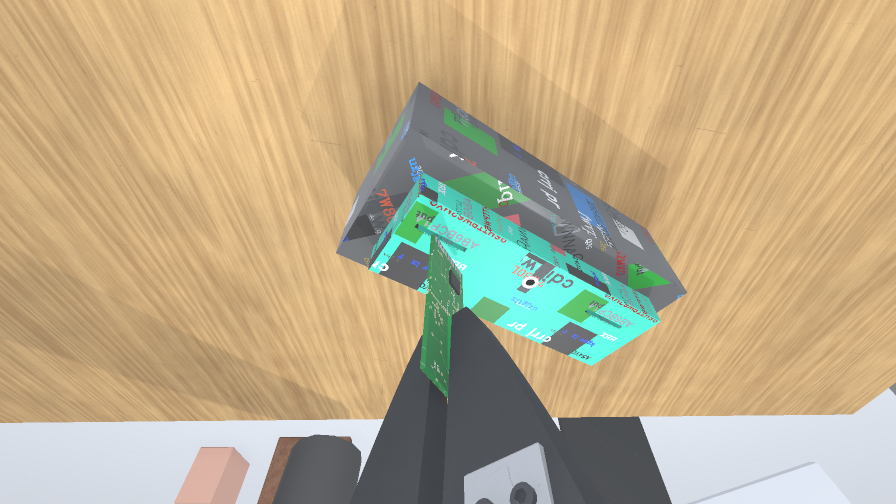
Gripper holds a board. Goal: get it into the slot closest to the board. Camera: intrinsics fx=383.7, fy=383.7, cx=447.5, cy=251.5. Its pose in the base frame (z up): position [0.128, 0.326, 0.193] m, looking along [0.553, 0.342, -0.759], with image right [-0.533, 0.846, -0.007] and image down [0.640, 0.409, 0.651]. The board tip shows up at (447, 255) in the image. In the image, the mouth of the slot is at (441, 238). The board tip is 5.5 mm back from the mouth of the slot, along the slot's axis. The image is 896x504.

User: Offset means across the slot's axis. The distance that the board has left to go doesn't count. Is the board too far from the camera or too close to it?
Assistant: Too far from the camera, by 4 mm.

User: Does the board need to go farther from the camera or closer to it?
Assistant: Closer to the camera, by 4 mm.

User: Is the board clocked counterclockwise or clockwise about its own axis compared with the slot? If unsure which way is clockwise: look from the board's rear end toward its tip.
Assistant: clockwise

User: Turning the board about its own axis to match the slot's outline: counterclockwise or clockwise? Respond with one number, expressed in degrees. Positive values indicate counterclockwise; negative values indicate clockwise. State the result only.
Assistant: 29

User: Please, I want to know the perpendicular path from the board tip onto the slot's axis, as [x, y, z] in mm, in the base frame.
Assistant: [-2.5, -4.4, 0.0]

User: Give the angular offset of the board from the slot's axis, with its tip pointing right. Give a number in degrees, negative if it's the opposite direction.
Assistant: 0

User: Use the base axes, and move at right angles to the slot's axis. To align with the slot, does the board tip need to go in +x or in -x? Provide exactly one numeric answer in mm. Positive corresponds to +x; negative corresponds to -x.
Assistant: -3

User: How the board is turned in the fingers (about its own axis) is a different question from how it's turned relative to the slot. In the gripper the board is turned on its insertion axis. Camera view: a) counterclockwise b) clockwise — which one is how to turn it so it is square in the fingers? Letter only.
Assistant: a

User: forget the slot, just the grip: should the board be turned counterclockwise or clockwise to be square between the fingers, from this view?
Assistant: counterclockwise

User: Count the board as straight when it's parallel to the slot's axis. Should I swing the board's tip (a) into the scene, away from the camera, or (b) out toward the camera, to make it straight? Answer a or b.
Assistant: b

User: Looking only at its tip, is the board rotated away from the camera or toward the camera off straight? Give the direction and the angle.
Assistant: Away from the camera, 5°

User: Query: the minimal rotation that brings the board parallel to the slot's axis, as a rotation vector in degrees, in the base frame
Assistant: [-3, 4, 0]
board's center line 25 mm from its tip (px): (446, 297)
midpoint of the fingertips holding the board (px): (447, 323)
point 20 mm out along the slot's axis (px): (440, 272)
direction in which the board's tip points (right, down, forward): [0.01, -0.59, 0.81]
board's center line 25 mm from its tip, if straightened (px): (446, 301)
